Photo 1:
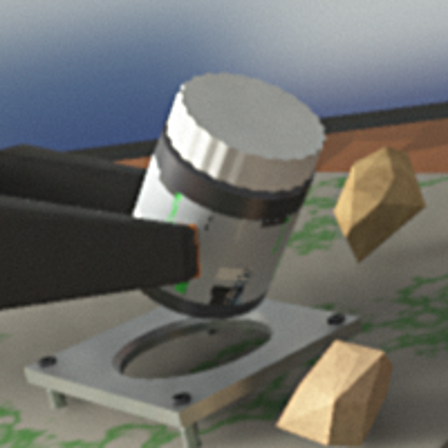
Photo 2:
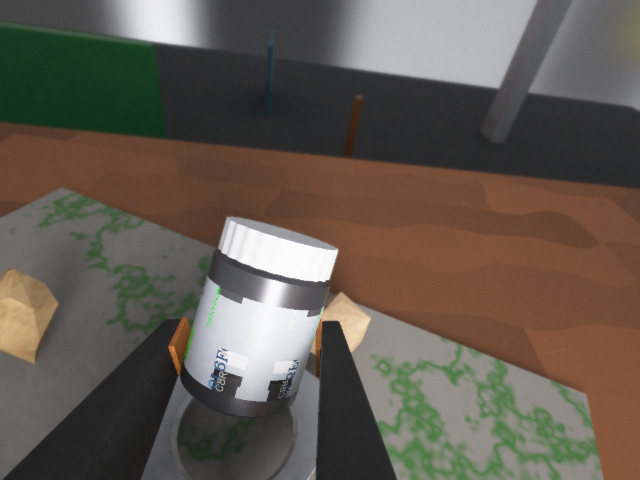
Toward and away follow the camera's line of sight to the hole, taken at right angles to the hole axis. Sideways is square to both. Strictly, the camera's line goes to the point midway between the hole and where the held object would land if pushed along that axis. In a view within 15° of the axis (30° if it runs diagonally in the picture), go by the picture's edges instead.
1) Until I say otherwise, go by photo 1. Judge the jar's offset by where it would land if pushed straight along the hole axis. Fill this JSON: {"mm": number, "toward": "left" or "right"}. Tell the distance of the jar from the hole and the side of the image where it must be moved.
{"mm": 5, "toward": "left"}
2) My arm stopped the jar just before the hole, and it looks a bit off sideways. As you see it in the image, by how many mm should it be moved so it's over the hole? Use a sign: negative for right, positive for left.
+5 mm
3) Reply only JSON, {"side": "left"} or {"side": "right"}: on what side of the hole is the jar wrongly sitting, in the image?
{"side": "right"}
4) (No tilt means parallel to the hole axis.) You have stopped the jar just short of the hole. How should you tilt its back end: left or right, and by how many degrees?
Left, 25.8°
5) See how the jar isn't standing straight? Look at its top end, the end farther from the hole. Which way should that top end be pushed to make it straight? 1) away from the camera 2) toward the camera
1
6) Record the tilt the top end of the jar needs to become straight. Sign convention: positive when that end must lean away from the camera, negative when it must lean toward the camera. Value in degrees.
24.4°
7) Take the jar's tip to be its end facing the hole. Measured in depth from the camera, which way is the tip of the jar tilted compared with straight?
Away from the camera
